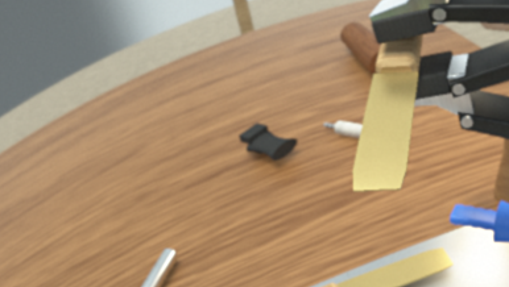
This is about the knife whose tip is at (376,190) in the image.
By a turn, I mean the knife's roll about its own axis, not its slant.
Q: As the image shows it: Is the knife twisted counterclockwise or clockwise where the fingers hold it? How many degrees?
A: 11° clockwise
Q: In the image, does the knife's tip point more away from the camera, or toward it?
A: toward
